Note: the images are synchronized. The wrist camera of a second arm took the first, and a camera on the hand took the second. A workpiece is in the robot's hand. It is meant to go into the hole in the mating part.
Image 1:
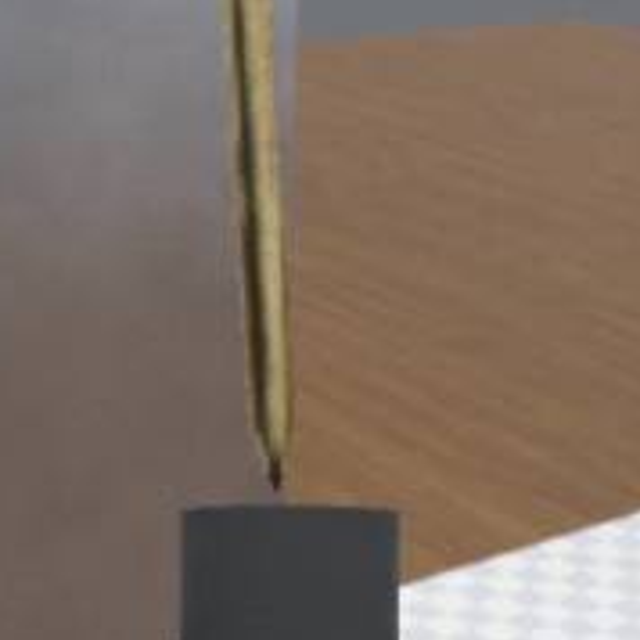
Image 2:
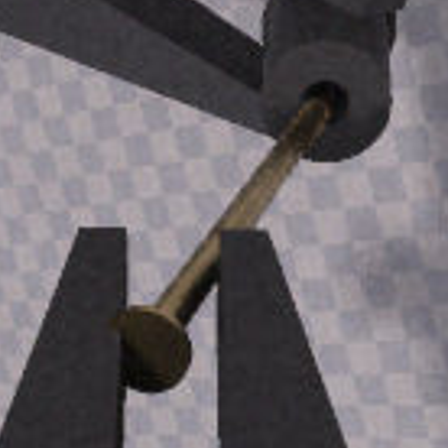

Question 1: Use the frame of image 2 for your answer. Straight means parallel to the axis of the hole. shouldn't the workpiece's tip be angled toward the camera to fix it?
yes

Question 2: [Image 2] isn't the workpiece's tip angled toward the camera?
no

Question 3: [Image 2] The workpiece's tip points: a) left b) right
b

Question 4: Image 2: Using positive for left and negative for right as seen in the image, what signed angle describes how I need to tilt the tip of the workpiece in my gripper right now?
11°

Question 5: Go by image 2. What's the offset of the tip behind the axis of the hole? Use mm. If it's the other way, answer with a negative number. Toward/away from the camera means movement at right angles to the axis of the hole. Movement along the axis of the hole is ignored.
-1
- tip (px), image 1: (276, 491)
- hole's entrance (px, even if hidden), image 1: (290, 512)
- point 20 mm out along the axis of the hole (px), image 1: (292, 268)
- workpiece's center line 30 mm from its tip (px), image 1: (252, 102)
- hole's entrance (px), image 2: (325, 103)
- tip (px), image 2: (324, 100)
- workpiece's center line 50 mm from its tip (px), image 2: (231, 229)
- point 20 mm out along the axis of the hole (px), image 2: (322, 166)
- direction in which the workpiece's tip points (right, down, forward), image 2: [0.30, -0.39, 0.87]
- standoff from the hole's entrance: 2 mm
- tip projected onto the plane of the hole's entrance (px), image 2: (324, 95)
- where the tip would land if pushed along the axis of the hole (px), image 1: (276, 512)

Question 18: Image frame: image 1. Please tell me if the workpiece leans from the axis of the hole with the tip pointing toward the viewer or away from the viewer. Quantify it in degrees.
away, 12°

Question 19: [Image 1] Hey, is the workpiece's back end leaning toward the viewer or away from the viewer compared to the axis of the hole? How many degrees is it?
toward, 12°
